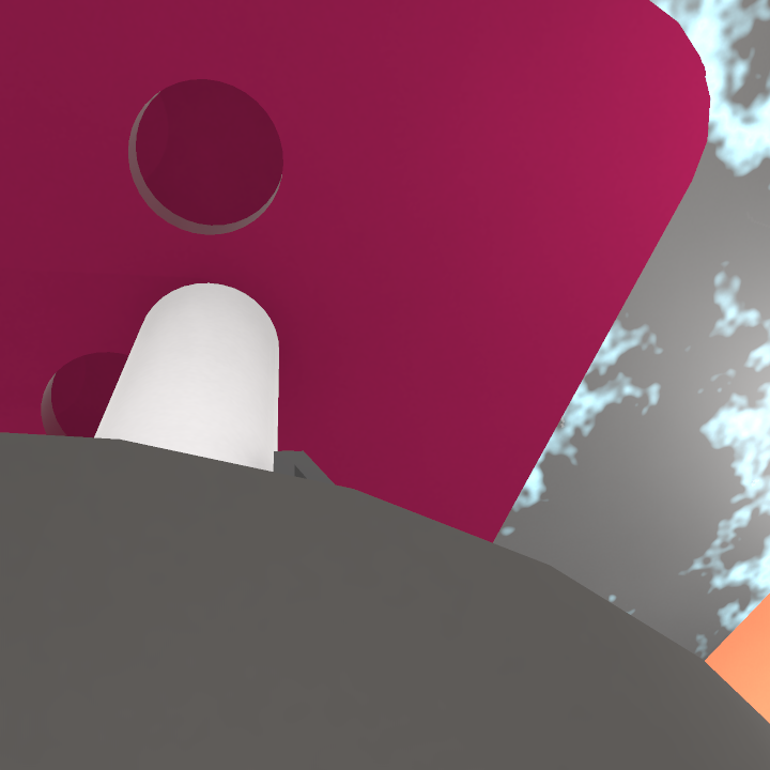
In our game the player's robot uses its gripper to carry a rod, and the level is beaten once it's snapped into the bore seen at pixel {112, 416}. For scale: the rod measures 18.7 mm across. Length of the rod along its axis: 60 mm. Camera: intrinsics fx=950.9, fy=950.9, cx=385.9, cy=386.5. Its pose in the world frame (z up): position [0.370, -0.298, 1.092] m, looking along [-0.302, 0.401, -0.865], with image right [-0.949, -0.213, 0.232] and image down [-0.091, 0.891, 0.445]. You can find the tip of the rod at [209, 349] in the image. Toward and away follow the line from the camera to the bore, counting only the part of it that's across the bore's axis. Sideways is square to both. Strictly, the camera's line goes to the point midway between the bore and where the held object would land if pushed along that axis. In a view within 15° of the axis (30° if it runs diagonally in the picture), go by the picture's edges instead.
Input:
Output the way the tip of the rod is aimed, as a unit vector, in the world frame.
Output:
[-0.15, 0.04, -0.99]
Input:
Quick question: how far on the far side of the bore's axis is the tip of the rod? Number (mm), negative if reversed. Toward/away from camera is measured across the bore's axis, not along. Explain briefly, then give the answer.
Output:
Tip at [209, 349], bore at [112, 416]
Gap along the axis ≈ 2.2 mm
Pushed straight in, it lands at [211, 344]
Its miss has a component of 103.0 px toward the camera
Scale that way ≈ 6.6 px/mm
Offset = 103.0 / 6.6 = 15.6 mm
Answer: -15.6
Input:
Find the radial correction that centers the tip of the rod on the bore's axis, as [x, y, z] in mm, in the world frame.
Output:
[11.8, 13.3, -1.7]
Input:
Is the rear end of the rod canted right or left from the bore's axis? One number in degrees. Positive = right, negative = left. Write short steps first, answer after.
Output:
Tip at [209, 349]
30 mm back along its center line: [188, 449]
If it were straight, that would be at [178, 449]
The difference has a component of 8.7 px right
At about 9.57 px/mm, that's 8.7 / 9.57 = 0.9 mm
Its rear end leans asin(0.9 / 30) = 2° that way, so its tip points left
Answer: +2
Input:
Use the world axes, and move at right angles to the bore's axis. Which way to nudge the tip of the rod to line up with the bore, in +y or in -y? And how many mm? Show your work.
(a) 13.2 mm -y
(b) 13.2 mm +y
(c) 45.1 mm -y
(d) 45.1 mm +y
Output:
Move right ≈ -8.7 mm, along [-0.96, 0.22, 0.19]
Move away from the camera ≈ 15.6 mm, along [0.22, 0.97, 0.00]
y: -8.7 × 0.22 + 15.6 × 0.97 = 13.2 mm
Answer: b
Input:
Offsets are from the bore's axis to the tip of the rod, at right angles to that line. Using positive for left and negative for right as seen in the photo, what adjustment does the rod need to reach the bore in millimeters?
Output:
+8.7 mm
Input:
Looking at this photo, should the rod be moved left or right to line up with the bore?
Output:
It should be moved left.
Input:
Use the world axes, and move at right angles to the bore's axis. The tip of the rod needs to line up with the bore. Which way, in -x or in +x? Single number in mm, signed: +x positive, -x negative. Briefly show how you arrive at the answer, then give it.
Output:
Move right ≈ -8.7 mm, along [-0.96, 0.22, 0.19]
Move away from the camera ≈ 15.6 mm, along [0.22, 0.97, 0.00]
x: -8.7 × -0.96 + 15.6 × 0.22 = 11.8 mm
Answer: +11.8
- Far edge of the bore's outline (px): [90, 473]
